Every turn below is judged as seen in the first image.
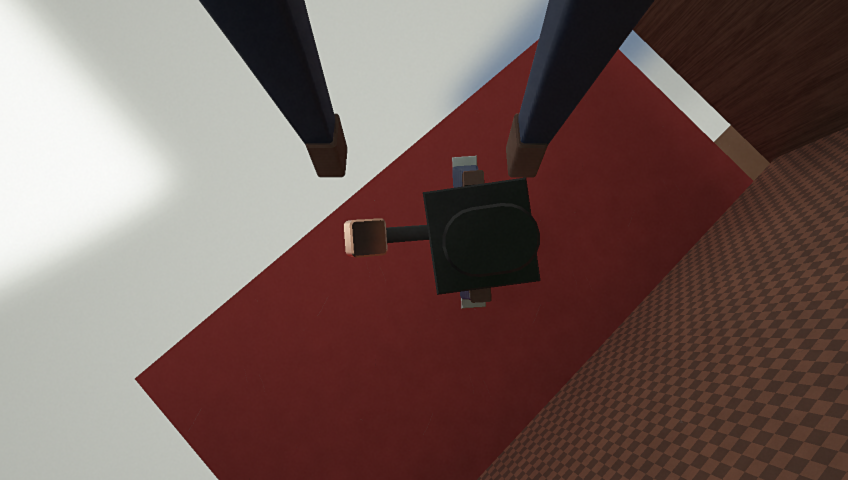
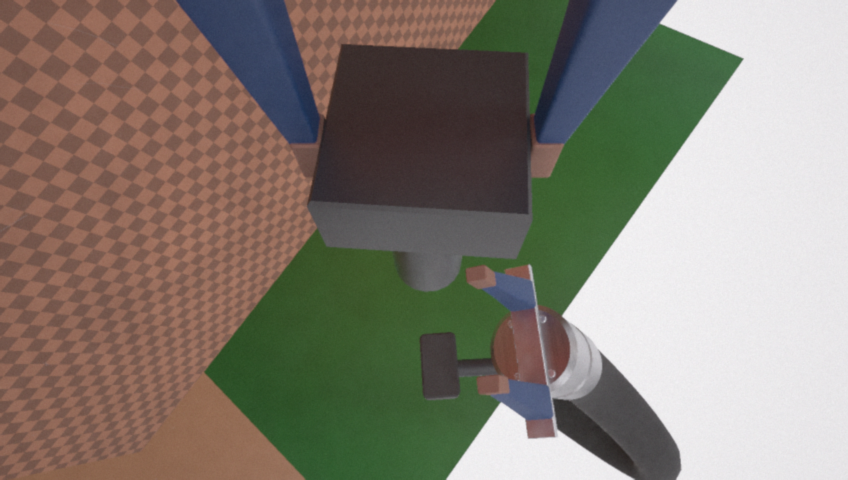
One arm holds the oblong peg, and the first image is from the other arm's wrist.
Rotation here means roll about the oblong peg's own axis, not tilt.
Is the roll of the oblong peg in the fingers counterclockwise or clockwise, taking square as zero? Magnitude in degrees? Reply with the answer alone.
counterclockwise, 4°
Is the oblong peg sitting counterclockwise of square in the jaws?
yes
